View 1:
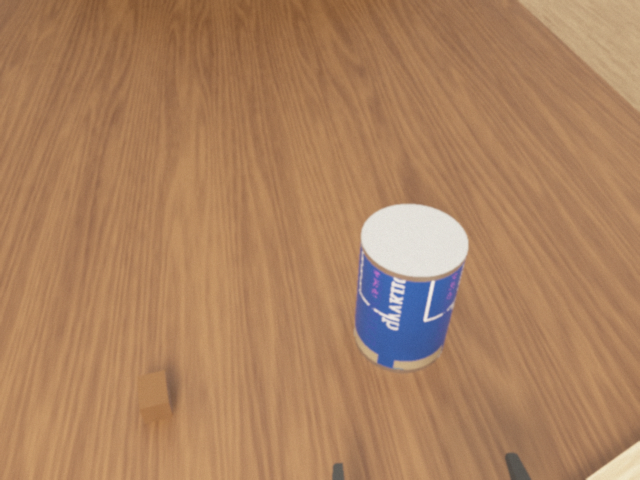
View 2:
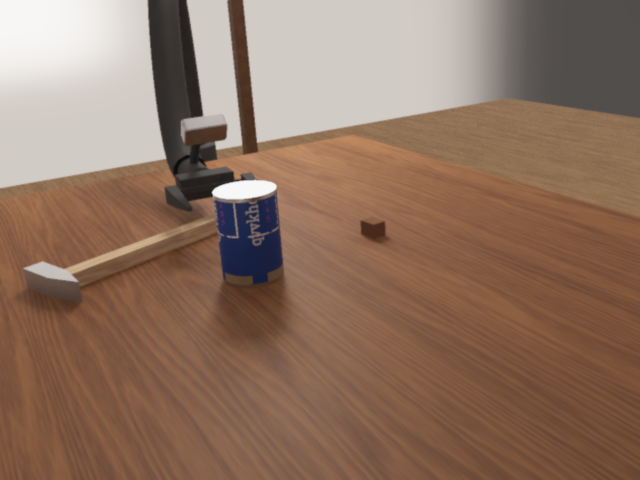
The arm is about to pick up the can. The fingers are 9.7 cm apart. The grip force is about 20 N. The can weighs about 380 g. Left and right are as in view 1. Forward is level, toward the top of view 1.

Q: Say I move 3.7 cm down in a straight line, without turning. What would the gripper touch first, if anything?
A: The hammer
